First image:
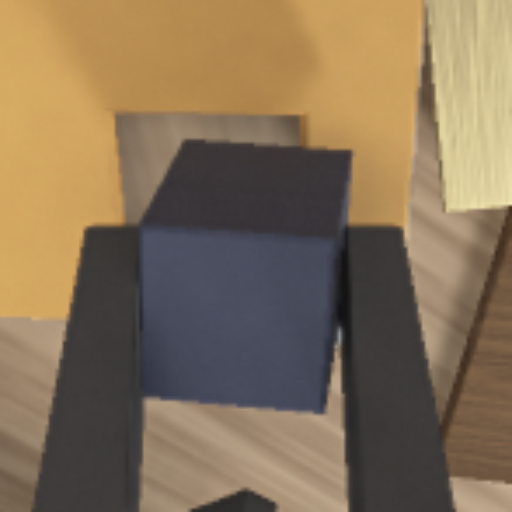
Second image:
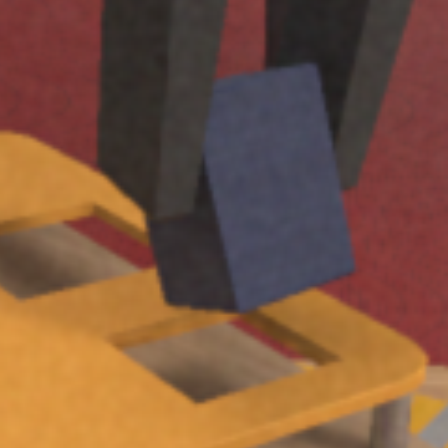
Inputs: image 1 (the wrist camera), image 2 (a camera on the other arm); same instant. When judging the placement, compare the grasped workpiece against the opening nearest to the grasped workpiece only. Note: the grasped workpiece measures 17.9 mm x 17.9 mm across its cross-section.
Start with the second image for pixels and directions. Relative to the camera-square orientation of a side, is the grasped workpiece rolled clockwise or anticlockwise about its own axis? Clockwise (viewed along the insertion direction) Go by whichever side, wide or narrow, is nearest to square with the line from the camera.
Anticlockwise
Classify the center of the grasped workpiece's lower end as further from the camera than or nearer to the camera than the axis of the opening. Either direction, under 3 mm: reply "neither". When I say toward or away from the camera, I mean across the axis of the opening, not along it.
Further
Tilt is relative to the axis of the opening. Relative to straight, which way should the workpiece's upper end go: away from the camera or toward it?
Its upper end should go toward the camera.
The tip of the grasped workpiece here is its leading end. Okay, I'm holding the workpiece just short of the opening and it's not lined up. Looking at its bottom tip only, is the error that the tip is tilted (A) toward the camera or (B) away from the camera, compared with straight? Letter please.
A
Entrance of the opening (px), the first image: (208, 194)
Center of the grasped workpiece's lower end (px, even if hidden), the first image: (265, 222)
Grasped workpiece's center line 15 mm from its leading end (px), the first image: (248, 277)
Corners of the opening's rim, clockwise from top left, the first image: (112, 118), (299, 120), (297, 264), (125, 260)
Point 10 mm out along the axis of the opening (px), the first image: (202, 251)
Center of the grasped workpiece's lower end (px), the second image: (259, 290)
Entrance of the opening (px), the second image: (220, 348)
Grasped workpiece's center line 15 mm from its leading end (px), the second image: (233, 173)
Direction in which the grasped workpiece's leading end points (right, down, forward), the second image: [0.22, 0.92, 0.33]
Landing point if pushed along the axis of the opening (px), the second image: (258, 333)
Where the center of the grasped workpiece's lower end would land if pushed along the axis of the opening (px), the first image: (267, 188)
